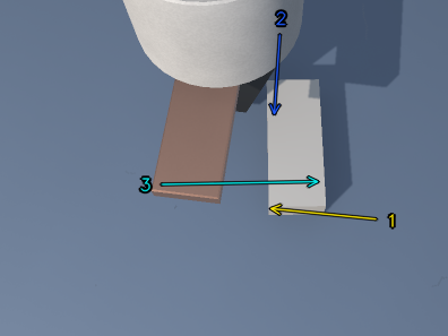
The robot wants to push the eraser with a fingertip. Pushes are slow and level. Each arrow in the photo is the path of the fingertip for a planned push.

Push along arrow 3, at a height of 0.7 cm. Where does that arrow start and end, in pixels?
From (161, 184) to (317, 181)

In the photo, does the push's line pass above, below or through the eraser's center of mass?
Below it

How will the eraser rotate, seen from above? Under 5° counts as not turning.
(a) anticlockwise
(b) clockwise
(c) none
a
